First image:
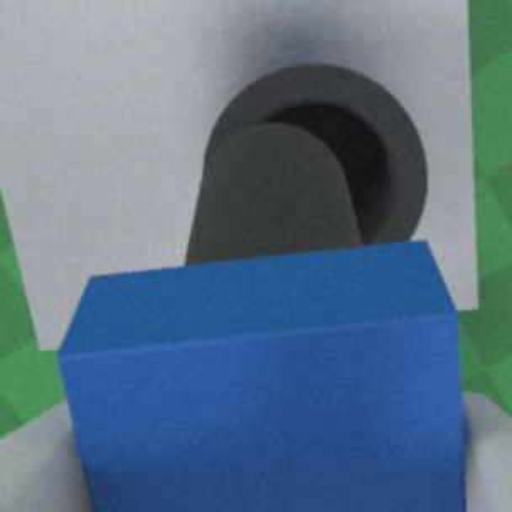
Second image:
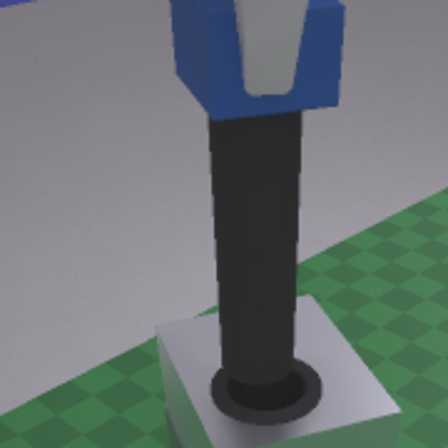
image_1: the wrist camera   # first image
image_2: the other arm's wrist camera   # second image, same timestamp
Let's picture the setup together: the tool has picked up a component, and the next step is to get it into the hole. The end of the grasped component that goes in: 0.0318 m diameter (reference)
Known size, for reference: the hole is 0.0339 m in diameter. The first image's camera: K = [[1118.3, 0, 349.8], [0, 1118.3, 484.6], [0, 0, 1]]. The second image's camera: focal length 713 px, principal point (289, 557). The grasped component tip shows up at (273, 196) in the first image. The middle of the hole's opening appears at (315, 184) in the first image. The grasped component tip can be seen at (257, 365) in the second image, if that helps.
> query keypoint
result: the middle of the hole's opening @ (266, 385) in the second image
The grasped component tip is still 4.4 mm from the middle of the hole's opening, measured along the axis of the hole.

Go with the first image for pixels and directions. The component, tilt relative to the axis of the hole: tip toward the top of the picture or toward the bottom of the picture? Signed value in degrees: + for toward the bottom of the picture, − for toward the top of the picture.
1
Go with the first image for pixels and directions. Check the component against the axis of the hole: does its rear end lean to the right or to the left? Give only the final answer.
right
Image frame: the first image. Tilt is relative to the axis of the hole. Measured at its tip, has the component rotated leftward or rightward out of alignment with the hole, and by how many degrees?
Leftward, 2°
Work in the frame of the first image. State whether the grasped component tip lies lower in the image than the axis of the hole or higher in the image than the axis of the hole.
lower
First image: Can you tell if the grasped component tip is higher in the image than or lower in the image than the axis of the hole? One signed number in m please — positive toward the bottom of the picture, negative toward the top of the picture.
0.0015
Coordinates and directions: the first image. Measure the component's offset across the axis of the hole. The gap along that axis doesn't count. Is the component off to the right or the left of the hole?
It's off to the left.
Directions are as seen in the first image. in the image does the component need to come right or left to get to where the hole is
right
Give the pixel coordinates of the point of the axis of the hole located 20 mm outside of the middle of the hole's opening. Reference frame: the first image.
(315, 209)
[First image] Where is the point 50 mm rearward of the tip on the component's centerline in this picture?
(275, 270)
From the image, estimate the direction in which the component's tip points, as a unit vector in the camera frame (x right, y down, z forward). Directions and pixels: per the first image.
[-0.07, -0.49, 0.87]
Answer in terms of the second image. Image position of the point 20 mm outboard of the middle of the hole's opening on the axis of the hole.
(265, 345)
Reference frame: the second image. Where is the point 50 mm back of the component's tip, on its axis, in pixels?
(256, 258)
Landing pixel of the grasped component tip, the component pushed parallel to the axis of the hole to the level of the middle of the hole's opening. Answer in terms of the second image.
(258, 374)
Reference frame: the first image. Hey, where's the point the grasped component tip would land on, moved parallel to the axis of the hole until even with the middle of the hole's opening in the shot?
(274, 191)
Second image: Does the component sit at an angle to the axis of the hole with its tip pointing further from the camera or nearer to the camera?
further
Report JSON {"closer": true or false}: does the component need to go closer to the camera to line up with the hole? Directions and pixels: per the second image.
{"closer": true}
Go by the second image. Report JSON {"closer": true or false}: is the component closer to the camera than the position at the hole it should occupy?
{"closer": false}
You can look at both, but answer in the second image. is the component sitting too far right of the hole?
no
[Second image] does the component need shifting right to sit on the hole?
yes
